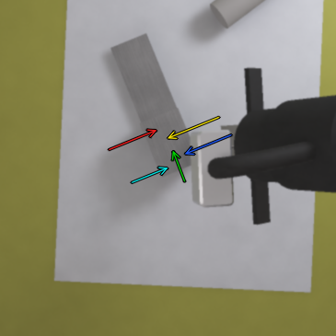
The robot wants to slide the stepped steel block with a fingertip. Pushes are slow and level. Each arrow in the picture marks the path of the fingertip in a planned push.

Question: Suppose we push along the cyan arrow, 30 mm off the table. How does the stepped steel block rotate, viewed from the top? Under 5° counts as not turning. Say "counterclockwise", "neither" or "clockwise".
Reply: counterclockwise
